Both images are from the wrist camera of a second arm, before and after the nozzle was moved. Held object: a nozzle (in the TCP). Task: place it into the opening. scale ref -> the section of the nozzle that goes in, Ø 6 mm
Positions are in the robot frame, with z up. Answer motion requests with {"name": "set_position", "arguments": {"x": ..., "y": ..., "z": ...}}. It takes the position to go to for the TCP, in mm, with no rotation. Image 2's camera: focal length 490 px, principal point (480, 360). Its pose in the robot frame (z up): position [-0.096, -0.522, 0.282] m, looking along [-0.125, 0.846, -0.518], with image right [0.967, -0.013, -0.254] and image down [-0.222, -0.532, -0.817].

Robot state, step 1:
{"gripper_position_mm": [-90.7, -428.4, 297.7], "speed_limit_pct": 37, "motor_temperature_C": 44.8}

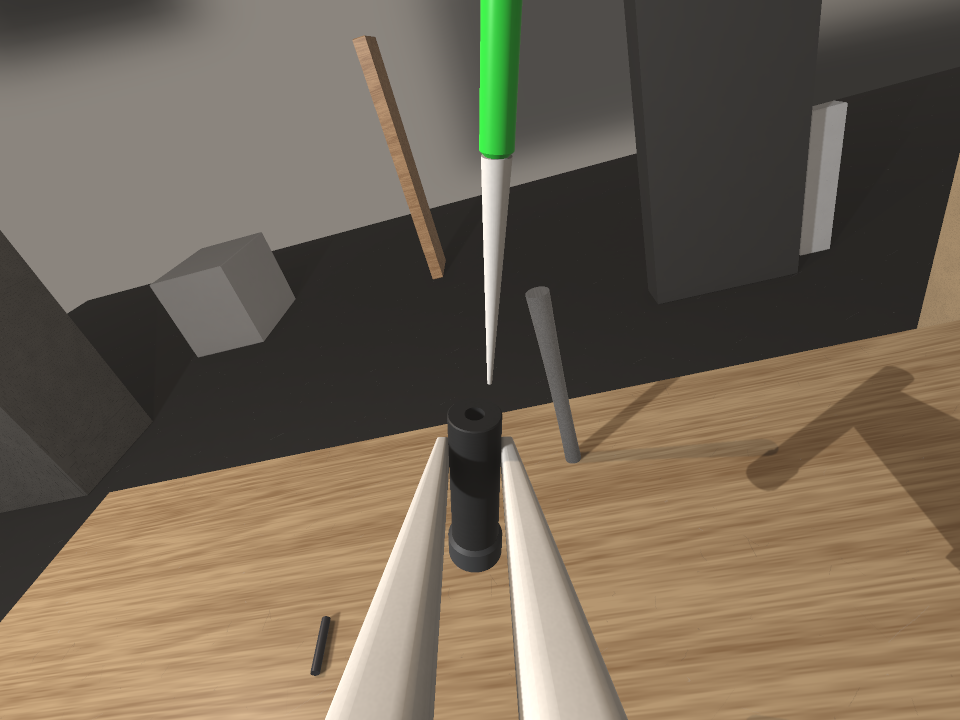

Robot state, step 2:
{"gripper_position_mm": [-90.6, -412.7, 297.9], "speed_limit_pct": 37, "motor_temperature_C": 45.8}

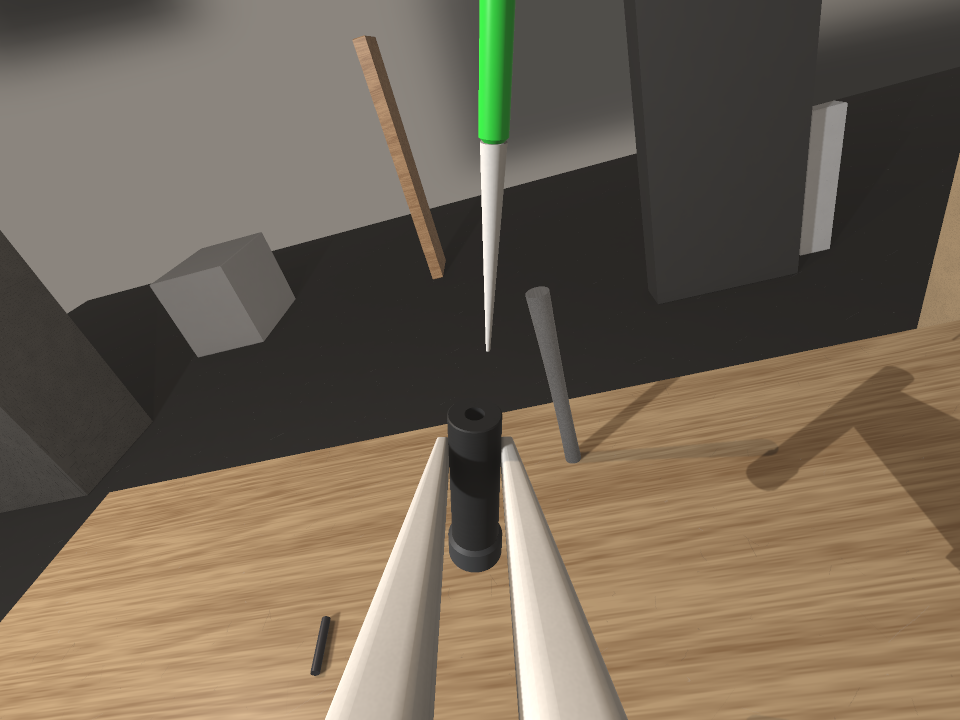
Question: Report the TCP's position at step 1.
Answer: [-90.7, -428.4, 297.7]
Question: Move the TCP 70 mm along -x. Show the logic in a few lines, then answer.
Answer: Now at [-90.6, -412.7, 297.9]
Move by [-70.0, 0.0, 0.0]
x: -90.6 - 70.0 = -160.6
y: -412.7 + 0.0 = -412.7
z: 297.9 + 0.0 = 297.9
Final answer: {"name": "set_position", "arguments": {"x": -160.6, "y": -412.7, "z": 297.9}}
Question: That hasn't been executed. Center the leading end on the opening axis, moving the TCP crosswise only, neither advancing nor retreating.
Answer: {"name": "set_position", "arguments": {"x": -94.3, "y": -411.0, "z": 298.9}}
